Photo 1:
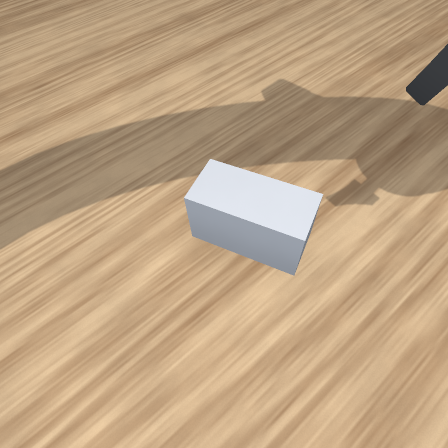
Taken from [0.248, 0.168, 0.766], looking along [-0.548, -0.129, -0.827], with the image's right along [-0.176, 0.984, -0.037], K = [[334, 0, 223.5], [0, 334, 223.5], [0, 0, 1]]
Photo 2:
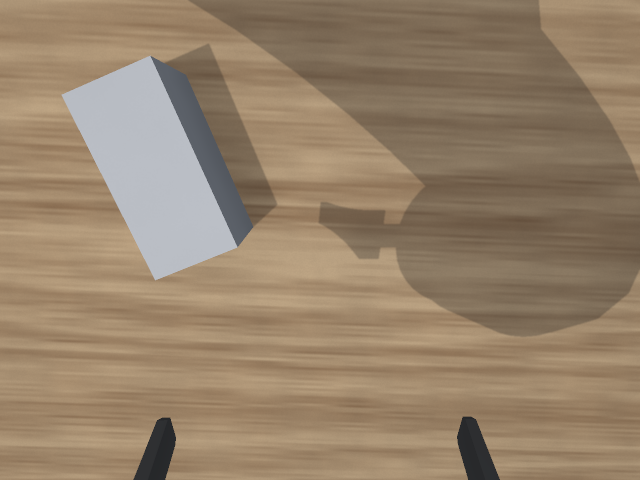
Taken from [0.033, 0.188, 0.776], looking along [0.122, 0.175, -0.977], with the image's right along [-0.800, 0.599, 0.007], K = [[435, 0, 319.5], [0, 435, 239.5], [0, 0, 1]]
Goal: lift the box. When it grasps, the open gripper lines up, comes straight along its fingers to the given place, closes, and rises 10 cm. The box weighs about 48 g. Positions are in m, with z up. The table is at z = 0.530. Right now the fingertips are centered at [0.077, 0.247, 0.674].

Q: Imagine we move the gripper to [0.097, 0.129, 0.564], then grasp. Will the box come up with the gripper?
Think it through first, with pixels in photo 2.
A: Open fingertips: [52, 123] and [214, 124]
Their height above the table: 0.034 m
Way in: clear.
The fingers overlap it by 0.021 m from their tips.
Width at the pads: 0.053 m
Once gripped, the pads press on it about 15° from head-on.
Weight: about 48 g
Center of mass: [171, 170]
The pads can hold that.
Answer: Yes

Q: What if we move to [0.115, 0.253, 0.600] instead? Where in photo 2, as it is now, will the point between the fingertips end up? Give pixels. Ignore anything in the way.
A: [257, 376]

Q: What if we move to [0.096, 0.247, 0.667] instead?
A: [263, 446]
